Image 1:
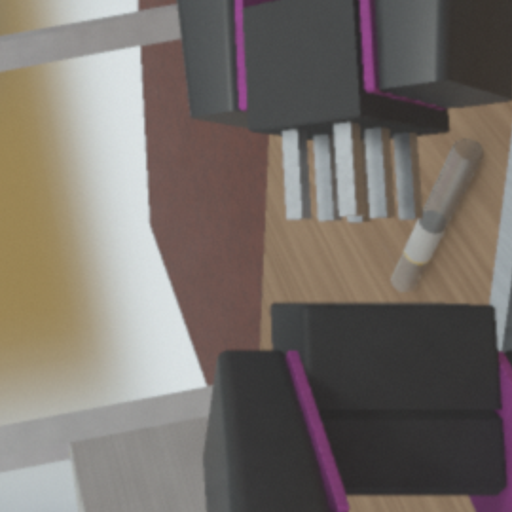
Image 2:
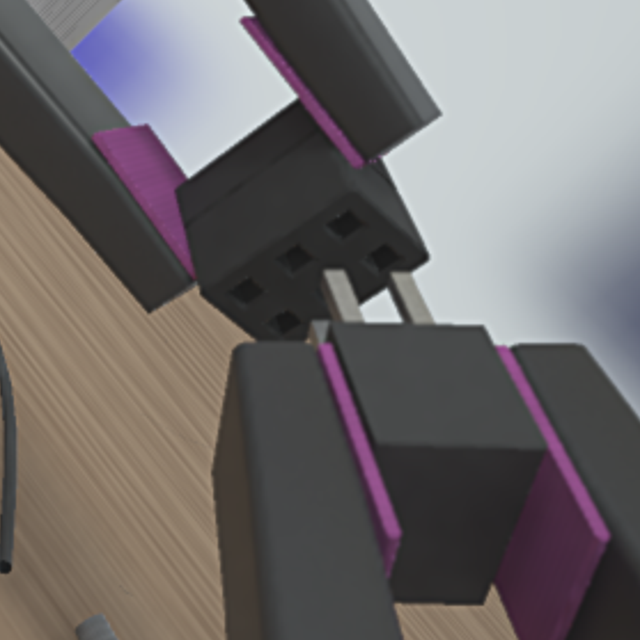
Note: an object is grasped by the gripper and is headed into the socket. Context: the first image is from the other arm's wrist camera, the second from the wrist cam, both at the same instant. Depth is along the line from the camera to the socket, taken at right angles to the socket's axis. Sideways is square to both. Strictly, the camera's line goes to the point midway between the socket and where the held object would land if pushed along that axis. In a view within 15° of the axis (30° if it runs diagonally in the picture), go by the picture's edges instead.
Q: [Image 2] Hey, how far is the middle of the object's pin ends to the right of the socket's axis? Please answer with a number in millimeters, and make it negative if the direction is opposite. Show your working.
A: Tip at [352, 329], socket at [314, 277]
Gap along the axis ≈ 11.7 mm
Pushed straight in, it lands at [328, 267]
Its miss has a component of 16.3 px to the right
Scale that way ≈ 7.83 px/mm
Offset = 16.3 / 7.83 = 2.1 mm
Answer: 2.1
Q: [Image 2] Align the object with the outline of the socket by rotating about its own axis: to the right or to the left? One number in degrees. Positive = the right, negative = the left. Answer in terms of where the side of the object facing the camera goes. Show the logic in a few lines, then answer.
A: Across its tip, its midline runs from [309, 328] to [394, 330]
Matched to the socket, that would run from [326, 307] to [377, 350]
So it's rolled about 42° to the left
Answer: 42
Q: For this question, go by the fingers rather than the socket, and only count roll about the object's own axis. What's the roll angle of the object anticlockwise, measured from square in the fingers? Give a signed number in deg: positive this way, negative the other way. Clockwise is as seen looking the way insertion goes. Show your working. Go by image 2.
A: Across its tip, its midline runs from [309, 328] to [394, 330]
Square in the fingers, that would run from [309, 329] to [394, 329]
So it's rolled about 2° clockwise
Answer: -2
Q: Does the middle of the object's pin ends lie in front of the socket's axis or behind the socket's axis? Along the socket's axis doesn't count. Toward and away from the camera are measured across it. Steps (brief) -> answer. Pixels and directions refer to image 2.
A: Image 2: tip at [352, 329], socket at [314, 277]
Image 1: tip at [356, 219], socket at [376, 303]
Let g be the gap along the axis, d the offset away from image 2's camera, and s the offset to the right in image 2
s ≈ 2.1 mm
In image 2 it looks 7.3 mm out along the axis: 0.69 g + 0.72 d - 0.01 s = 7.3
In image 1 it looks 11.6 mm out along the axis: 1.0 g + 0.02 d = 11.6
Solving: g = 11.6 mm, d = -1.0 mm
Answer: in front
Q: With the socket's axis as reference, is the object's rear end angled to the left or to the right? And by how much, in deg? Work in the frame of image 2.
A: right, 1 deg
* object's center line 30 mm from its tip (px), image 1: [342, 9]
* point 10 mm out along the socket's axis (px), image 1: [372, 231]
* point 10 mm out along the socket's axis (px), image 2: [334, 330]
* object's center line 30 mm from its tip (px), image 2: [433, 529]
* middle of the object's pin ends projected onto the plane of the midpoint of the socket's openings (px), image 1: [360, 303]
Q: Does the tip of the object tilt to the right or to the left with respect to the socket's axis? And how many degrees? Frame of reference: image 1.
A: right, 1 deg
